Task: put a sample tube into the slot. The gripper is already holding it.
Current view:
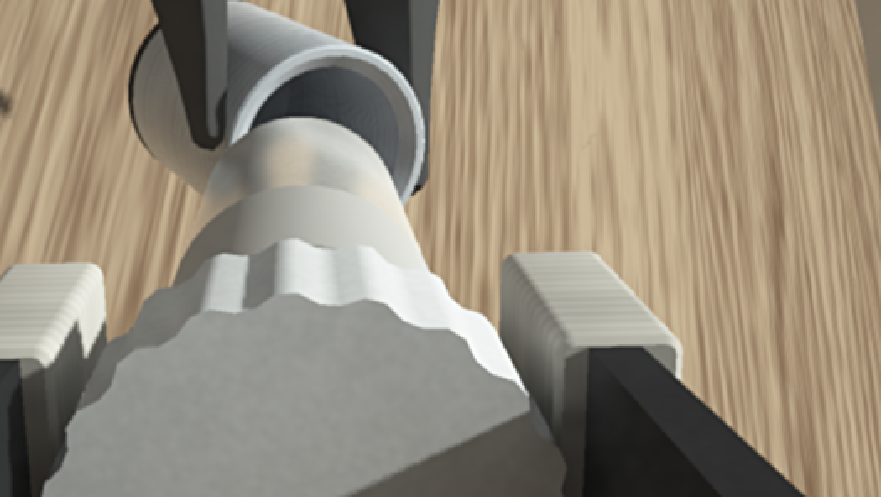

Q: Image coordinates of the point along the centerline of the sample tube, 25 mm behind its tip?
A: (300, 256)
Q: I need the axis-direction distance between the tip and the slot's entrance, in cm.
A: 2.49
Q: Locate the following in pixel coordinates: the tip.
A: (299, 213)
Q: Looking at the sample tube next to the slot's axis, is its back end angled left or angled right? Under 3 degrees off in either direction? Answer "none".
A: Left
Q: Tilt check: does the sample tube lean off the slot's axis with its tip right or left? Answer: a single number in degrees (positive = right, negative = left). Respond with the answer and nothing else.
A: 24
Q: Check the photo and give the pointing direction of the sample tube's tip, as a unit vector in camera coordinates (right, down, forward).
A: [0.02, -0.29, 0.96]
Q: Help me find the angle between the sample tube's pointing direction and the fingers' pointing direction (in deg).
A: 0
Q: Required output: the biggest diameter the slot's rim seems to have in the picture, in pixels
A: 176
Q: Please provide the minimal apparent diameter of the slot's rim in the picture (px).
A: 151
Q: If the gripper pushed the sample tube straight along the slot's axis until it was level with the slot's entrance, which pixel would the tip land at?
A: (232, 166)
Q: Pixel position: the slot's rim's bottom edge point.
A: (327, 239)
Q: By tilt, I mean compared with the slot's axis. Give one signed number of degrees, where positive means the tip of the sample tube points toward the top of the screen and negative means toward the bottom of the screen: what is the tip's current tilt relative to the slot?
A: -6
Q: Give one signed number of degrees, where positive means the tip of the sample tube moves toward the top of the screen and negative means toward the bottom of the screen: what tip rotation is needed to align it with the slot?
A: 6
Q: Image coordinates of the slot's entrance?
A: (328, 156)
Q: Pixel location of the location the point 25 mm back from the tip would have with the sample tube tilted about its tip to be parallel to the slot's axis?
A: (385, 273)
